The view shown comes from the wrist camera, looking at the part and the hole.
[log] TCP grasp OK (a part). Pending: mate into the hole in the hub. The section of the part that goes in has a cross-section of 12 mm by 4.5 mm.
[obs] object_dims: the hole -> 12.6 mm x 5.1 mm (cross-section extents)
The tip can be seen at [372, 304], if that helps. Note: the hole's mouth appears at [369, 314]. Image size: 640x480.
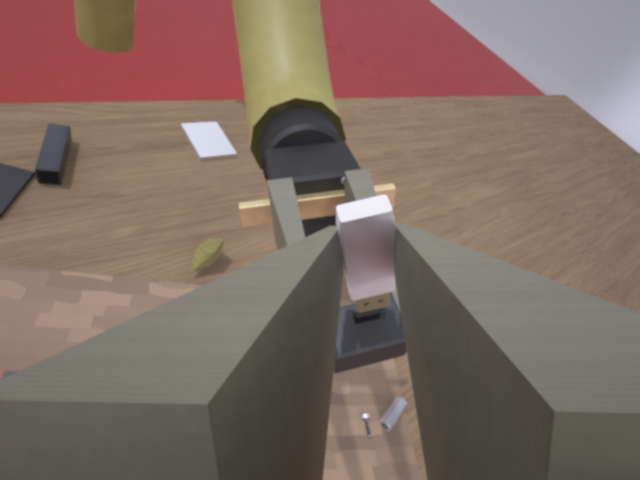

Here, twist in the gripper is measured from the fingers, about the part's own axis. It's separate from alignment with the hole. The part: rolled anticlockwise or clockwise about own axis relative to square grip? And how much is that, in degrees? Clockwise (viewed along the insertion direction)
13 degrees anticlockwise
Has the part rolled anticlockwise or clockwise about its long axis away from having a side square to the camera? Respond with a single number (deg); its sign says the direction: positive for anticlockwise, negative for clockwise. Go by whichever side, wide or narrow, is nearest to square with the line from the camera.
10
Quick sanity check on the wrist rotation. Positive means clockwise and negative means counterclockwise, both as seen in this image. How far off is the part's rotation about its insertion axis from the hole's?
5°
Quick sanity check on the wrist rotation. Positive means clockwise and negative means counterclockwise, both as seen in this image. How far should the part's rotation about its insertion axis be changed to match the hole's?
-5°
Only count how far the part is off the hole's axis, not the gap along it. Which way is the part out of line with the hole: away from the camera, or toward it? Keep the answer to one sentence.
It is out of line away from the camera.
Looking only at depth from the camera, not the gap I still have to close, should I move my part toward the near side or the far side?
Toward the near side.
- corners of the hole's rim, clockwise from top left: [351, 312], [382, 305], [386, 316], [355, 324]
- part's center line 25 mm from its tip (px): [369, 267]
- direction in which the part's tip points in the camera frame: [0.14, 0.63, 0.76]
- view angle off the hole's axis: 29 degrees
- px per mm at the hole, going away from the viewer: 2.3
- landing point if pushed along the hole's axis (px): [370, 311]
